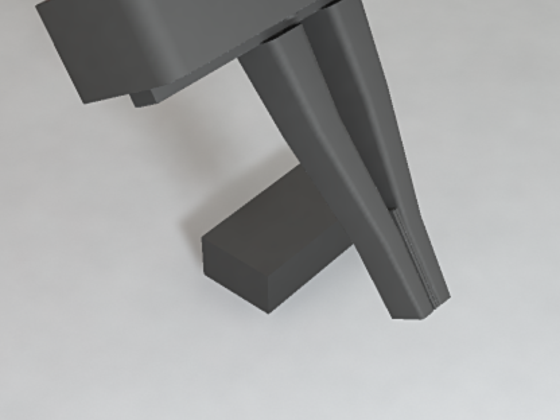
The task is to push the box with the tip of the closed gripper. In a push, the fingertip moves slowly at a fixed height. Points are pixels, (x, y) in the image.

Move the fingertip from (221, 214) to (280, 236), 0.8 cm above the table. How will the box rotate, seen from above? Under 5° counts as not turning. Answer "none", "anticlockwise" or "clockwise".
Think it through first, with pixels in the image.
In the image, it goes mostly right.
The center of mass is at (287, 233). Projected to the push's height, it's at (287, 241).
The push's line passes through the center of mass.
Pushing right, through the center of mass, slides it with almost no turn.
Answer: none
